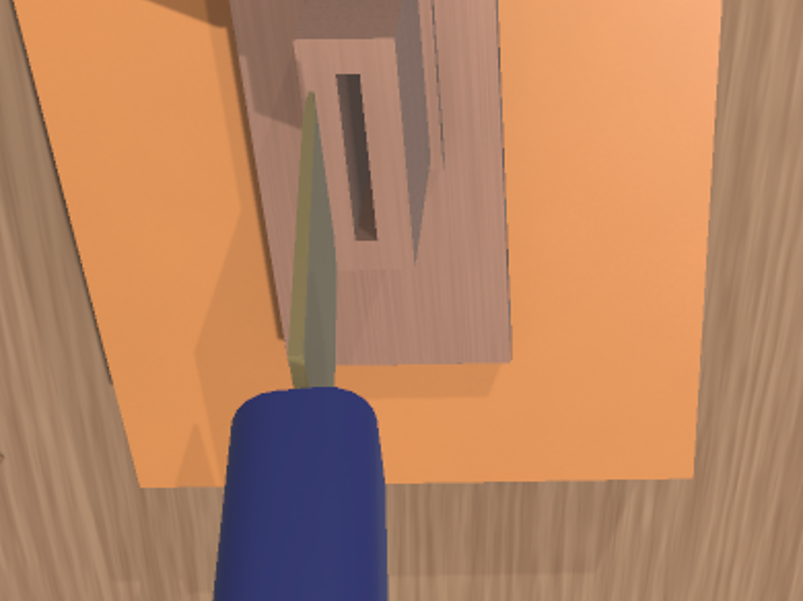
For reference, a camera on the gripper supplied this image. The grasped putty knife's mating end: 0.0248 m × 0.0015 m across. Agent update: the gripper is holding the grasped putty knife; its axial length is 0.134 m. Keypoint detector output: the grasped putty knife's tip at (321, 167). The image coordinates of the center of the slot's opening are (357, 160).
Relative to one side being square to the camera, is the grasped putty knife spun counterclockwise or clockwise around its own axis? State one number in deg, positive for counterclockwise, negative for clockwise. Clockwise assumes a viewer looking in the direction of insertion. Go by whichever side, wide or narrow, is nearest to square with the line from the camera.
+8.6
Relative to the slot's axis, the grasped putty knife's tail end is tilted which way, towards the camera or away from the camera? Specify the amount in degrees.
away, 1.3 degrees
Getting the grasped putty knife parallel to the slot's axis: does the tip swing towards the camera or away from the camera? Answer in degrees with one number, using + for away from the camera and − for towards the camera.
+1.3
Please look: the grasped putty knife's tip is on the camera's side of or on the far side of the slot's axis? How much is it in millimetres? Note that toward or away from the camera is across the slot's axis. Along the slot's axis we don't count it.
camera's side, 0.8 mm
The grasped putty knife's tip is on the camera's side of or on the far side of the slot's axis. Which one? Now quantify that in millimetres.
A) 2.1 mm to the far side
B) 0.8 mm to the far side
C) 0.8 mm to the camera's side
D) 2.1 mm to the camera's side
C
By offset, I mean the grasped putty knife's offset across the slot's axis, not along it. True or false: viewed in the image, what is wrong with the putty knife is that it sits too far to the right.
False
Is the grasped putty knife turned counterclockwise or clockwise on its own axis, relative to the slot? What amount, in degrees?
0.0 degrees
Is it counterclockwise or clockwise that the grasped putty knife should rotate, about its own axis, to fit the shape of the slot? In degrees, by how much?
0.0 degrees
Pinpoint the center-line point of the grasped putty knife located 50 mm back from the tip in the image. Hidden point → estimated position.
(312, 415)
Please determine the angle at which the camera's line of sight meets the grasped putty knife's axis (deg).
32.1 degrees
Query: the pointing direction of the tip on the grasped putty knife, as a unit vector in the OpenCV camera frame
[-0.12, -0.62, 0.77]
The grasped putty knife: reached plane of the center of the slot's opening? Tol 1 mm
no
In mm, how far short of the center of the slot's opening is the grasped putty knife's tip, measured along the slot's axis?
5.7 mm
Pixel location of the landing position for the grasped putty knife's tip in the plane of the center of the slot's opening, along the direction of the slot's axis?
(327, 147)
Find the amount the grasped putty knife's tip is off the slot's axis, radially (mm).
4.6 mm
